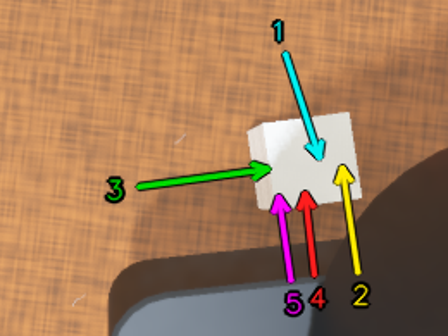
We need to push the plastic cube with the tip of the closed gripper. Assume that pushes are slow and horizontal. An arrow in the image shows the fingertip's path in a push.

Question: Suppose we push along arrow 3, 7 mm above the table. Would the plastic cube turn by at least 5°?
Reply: No.
